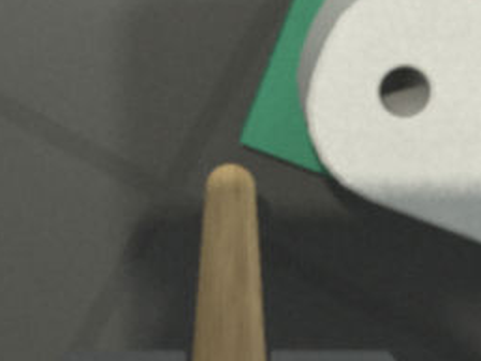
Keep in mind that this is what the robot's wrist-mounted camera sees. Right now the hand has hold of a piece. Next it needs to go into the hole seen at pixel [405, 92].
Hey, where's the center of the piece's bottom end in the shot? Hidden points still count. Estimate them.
(230, 188)
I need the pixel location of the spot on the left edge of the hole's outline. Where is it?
(379, 92)
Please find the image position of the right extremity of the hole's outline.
(431, 92)
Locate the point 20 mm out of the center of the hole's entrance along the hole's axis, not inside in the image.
(440, 135)
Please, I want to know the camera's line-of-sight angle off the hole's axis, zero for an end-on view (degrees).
15°
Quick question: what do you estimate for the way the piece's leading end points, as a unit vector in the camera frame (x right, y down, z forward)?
[0.00, -0.10, 1.00]
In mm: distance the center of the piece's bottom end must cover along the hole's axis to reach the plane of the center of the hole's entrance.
Can't tell exactly when looking along the axis: roughly 0 to 4 mm. A look from the side would help.
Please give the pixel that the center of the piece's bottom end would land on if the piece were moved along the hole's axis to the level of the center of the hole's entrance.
(230, 187)
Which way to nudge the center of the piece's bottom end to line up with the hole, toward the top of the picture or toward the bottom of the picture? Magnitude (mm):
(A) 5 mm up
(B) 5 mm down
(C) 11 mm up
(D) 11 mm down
C
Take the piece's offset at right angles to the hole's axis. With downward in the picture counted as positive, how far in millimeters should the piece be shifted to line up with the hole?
-11 mm
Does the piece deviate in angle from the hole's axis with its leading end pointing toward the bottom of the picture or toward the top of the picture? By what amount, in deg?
Up, 3°
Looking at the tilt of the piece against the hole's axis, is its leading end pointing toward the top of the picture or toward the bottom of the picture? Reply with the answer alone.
Up
